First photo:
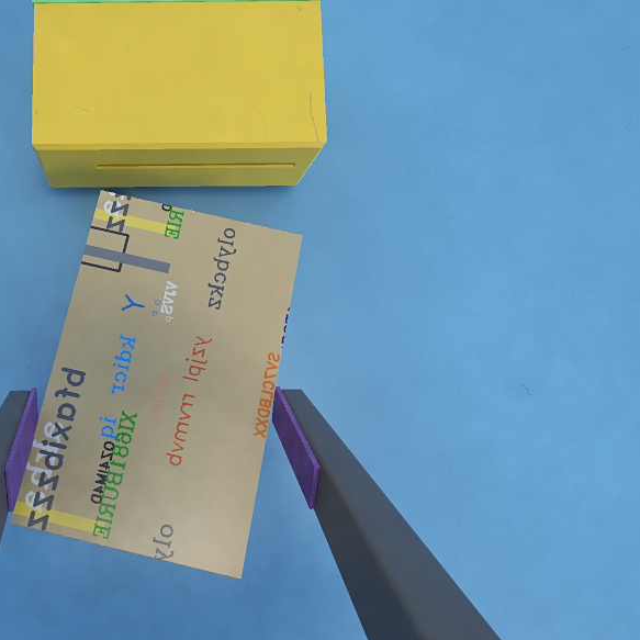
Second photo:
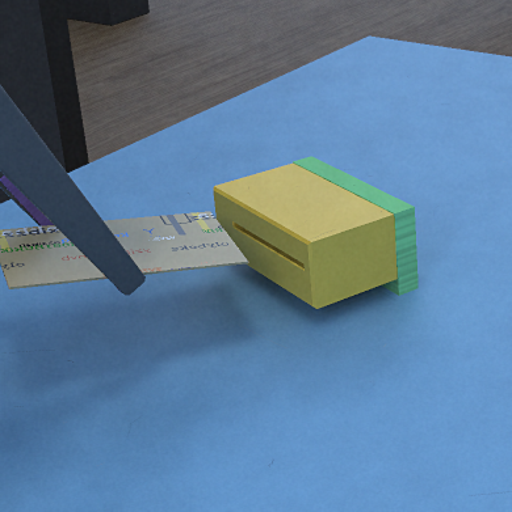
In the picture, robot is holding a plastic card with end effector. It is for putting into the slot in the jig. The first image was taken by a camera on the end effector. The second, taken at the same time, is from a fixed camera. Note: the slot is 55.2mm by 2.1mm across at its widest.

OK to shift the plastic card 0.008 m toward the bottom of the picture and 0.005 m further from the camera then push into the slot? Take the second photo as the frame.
No. Tilt the plastic card's back end 12 deg toward the bottom of the picture and 9 deg nearer to the camera, pivoting on its tip. Then make that move, and slide it straight in.
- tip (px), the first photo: [201, 212]
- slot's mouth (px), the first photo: [195, 165]
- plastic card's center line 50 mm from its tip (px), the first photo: [159, 398]
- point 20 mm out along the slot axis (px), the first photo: [196, 234]
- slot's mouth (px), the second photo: [267, 245]
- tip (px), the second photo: [228, 236]
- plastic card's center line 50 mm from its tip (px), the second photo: [99, 248]
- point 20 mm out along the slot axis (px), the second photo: [223, 259]
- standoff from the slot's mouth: 0.017 m
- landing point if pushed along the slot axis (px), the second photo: [265, 224]
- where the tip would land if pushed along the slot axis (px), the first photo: [199, 151]
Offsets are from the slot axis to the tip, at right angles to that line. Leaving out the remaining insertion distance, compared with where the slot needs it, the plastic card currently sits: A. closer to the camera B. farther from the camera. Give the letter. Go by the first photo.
A
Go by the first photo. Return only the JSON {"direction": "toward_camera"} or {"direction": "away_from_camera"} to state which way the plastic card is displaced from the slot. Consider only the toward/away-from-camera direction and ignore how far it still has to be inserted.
{"direction": "toward_camera"}
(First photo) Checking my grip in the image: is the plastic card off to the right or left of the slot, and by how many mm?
Right, 1 mm
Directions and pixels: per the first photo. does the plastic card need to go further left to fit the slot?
yes
